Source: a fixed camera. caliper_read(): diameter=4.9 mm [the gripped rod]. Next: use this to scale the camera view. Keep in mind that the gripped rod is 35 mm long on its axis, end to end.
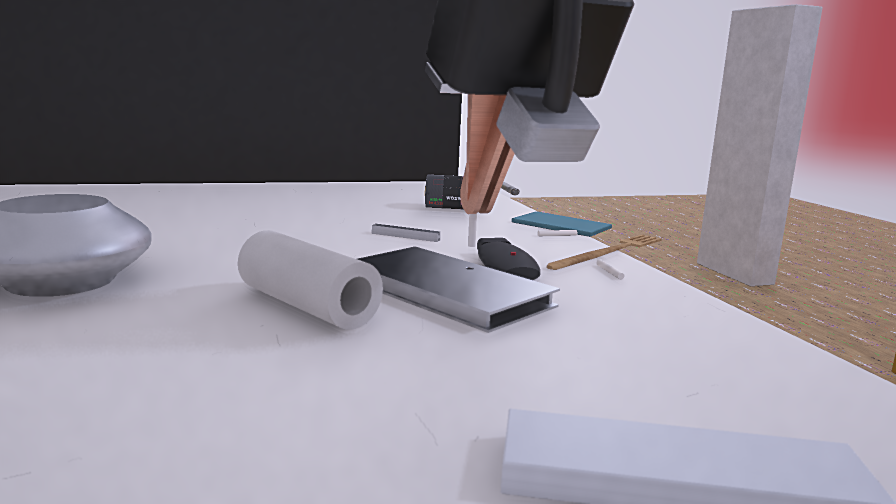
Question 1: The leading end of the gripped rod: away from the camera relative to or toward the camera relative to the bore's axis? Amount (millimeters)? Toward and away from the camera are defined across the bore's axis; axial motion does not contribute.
Hard to tell from this view: somewhere between 4.0 mm toward and 6.0 mm away. A closer look or another angle would help.
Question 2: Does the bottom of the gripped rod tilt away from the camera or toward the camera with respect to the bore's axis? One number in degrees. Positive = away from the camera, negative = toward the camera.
0
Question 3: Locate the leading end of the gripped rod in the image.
(471, 246)
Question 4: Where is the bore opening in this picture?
(469, 268)
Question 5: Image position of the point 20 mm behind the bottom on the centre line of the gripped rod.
(473, 215)
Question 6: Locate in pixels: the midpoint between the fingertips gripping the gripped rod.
(473, 209)
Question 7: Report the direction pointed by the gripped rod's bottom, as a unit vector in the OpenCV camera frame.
[-0.04, 0.97, 0.26]
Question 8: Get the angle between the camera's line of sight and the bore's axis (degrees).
74 degrees
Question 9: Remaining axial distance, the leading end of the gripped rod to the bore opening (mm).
14.5 mm
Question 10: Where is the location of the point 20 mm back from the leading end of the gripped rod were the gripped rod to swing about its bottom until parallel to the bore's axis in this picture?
(473, 215)
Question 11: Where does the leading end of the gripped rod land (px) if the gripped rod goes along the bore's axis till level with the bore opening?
(470, 267)
